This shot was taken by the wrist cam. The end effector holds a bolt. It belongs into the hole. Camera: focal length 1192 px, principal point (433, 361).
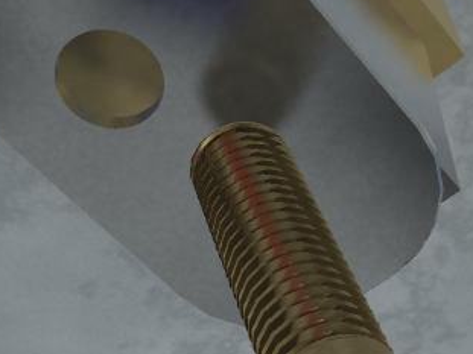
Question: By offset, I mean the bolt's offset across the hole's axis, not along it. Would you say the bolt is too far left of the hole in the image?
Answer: No
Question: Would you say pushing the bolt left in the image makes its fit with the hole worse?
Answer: No
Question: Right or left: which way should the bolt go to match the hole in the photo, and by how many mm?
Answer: Left, 16 mm
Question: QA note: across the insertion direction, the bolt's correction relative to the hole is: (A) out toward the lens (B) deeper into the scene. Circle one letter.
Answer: A
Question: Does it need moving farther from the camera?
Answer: No.
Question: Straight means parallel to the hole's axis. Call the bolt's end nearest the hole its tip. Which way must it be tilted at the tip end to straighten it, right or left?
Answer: right
